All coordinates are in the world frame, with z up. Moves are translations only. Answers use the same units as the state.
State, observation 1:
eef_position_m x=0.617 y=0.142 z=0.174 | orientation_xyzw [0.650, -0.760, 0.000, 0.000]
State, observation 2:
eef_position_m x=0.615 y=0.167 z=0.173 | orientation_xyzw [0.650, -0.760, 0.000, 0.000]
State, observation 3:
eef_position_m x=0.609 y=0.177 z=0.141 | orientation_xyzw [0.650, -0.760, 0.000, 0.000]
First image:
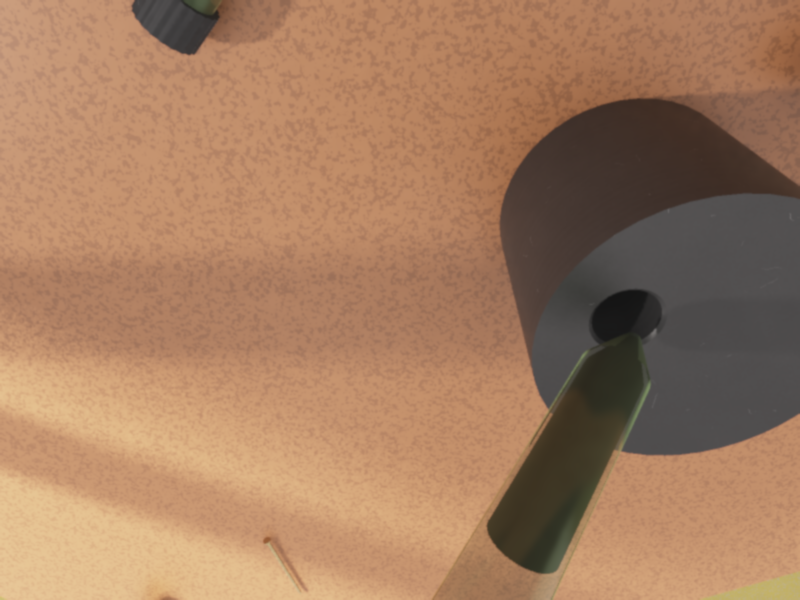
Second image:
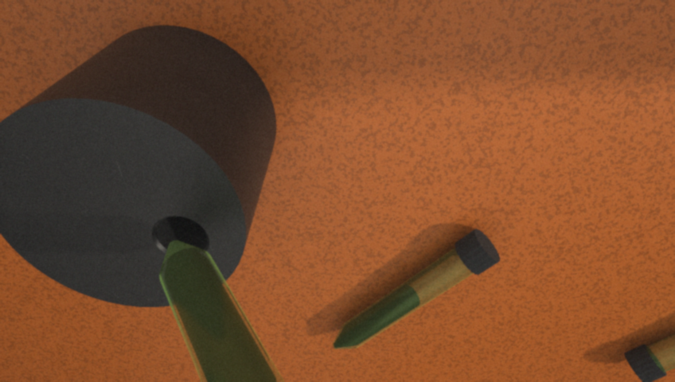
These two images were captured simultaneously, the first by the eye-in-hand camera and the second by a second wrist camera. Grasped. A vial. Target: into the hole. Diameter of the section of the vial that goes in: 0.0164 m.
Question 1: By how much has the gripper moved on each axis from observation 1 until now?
x=-0.008 y=0.035 z=-0.033
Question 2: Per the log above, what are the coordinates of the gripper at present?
x=0.609 y=0.177 z=0.141
